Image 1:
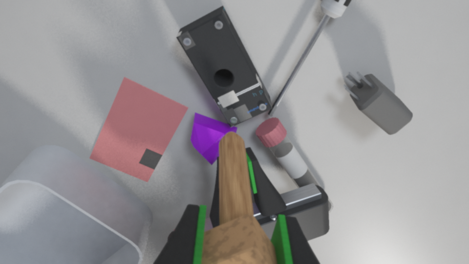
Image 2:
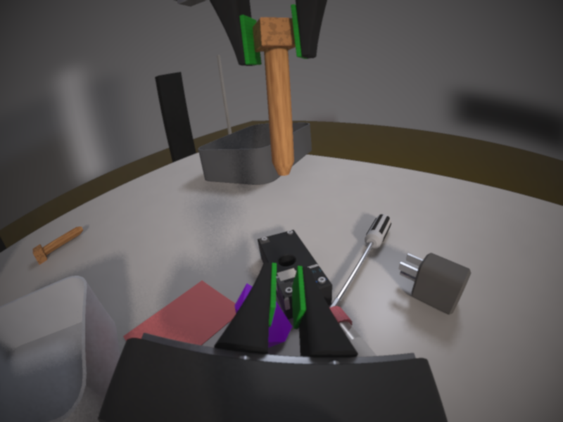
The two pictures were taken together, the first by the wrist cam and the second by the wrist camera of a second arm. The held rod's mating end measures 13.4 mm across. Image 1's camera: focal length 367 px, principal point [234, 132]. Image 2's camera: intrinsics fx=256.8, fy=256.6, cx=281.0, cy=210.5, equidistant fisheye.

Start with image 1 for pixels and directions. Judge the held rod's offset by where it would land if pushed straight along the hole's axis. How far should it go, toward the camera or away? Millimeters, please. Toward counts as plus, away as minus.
+4.0 mm
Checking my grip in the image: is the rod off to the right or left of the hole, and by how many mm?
Right, 6.1 mm
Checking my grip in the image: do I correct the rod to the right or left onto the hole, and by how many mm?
Left, 6.1 mm
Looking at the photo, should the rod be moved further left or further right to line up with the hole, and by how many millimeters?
Further left, 6.1 mm
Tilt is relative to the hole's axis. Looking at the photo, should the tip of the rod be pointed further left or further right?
It should be pointed further right.
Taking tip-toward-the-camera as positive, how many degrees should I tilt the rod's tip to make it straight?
2 degrees
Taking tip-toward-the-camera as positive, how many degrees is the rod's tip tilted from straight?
-2 degrees
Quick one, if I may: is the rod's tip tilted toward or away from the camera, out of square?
Away
